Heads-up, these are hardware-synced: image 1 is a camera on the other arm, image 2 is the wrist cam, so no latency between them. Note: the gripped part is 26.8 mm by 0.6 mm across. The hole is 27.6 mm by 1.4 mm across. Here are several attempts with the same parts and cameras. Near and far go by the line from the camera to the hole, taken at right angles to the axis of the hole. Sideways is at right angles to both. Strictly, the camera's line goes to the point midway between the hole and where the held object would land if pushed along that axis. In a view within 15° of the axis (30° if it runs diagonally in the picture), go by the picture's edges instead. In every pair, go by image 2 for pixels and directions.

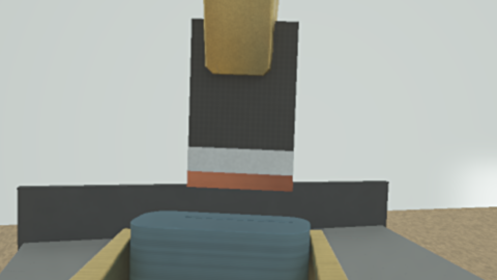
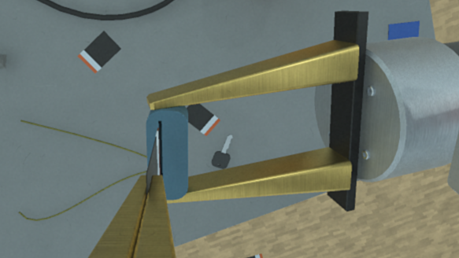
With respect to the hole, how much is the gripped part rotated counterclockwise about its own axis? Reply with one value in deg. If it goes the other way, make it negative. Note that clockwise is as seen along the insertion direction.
0

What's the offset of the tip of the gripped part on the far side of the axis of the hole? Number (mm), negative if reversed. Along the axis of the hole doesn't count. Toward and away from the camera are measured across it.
0.0

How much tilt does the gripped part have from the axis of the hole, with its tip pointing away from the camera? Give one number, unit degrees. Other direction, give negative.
0

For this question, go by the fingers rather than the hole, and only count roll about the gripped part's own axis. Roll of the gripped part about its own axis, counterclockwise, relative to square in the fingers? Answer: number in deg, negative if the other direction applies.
0

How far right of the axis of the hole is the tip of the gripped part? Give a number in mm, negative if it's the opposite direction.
0.0
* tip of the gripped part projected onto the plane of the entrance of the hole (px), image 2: (160, 150)

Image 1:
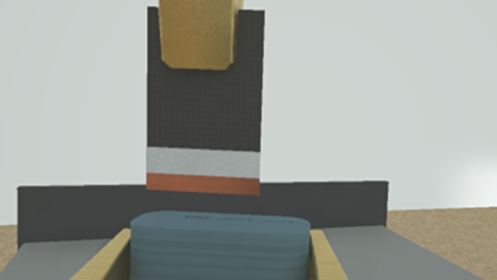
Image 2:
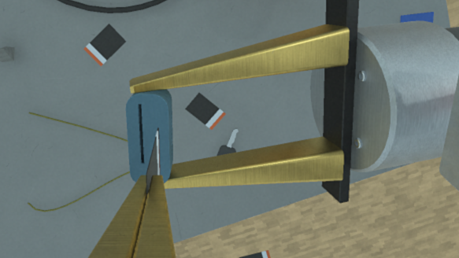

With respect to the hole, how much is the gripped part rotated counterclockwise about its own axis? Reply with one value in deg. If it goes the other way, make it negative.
-1

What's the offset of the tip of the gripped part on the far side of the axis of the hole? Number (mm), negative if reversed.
3.3

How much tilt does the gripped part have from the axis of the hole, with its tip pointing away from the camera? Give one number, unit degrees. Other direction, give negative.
1

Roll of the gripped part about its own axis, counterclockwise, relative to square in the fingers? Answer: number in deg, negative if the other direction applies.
0

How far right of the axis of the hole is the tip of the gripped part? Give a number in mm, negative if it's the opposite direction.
10.8
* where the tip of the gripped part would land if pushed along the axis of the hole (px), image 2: (161, 150)

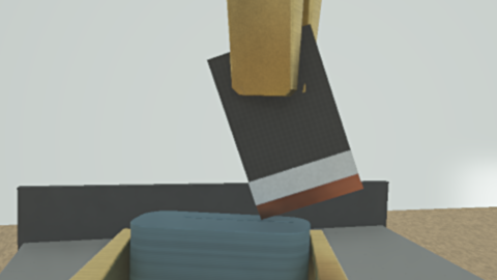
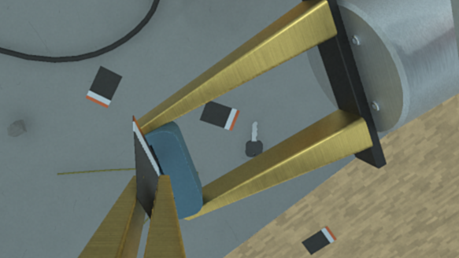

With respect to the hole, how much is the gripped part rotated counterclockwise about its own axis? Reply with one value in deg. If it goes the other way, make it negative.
-2

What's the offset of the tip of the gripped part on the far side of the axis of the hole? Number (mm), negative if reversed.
-15.6

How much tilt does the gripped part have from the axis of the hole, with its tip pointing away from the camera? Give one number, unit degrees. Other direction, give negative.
-16

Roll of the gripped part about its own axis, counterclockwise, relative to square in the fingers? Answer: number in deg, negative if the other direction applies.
17

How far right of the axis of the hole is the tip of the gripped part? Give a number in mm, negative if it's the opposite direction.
-9.7
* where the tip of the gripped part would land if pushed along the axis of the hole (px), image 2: (147, 135)

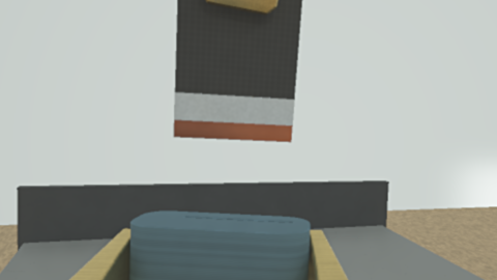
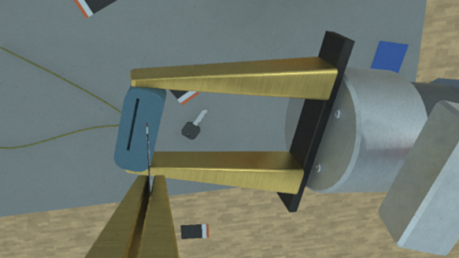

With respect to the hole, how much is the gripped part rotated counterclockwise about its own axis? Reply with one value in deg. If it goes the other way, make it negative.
13

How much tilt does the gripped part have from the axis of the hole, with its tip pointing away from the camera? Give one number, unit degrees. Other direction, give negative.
4

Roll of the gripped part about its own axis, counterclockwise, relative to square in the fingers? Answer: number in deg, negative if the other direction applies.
0

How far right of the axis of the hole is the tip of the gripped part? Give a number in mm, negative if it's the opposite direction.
10.1
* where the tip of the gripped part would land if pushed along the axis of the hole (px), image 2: (154, 130)
